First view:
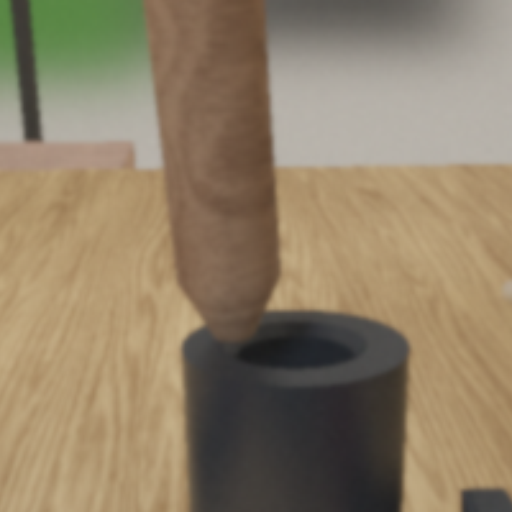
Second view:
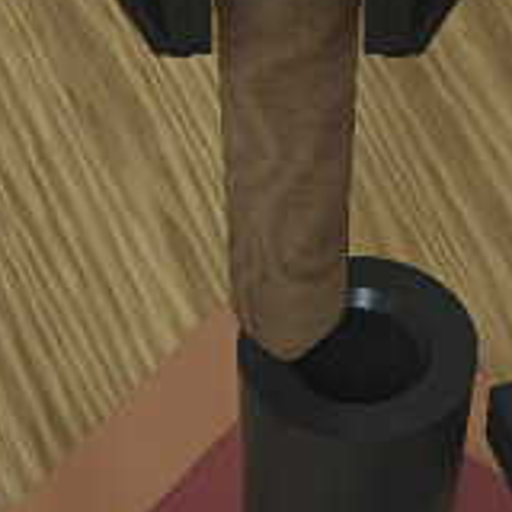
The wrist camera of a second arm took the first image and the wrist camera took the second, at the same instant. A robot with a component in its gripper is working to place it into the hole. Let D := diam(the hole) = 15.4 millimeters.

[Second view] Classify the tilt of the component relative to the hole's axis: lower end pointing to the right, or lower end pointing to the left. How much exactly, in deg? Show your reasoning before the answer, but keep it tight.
Lower end at (288, 340)
30 mm back along its center line: (288, 160)
If it were straight, that would be at (290, 130)
The difference has a component of 0.8 px to the left
At about 9.58 px/mm, that's 0.8 / 9.58 = 0.1 mm
Its tail end leans asin(0.1 / 30) = 0° that way
So: 0°

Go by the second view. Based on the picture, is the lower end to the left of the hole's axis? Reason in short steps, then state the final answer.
Lower end at (288, 340), hole at (358, 345)
Gap along the axis ≈ 0.5 mm
Pushed straight in, it lands at (287, 343)
Its miss has a component of 70.0 px to the left
Scale that way ≈ 8.21 px/mm
Offset = 70.0 / 8.21 = 8.5 mm
So: yes

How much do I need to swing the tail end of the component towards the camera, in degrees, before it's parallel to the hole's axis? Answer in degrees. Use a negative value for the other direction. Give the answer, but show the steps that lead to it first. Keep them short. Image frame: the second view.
If it were straight, the component would be seen about 44° from end-on
It's seen about 36° from end-on
Its tail end leans 44 - 36 = 8° nearer to the camera, so its lower end points further from the camera
So: -8
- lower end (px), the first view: (234, 333)
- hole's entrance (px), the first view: (295, 343)
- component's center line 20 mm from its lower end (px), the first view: (221, 185)
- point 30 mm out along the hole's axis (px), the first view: (294, 103)
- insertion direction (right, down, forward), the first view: [0.00, 0.93, 0.37]
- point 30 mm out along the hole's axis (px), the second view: (371, 136)
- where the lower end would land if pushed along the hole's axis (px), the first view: (234, 336)

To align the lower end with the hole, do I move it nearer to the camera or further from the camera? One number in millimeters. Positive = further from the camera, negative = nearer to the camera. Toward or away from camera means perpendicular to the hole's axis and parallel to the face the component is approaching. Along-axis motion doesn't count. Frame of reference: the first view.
-3.1

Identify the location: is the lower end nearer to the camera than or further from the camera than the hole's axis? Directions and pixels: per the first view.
further
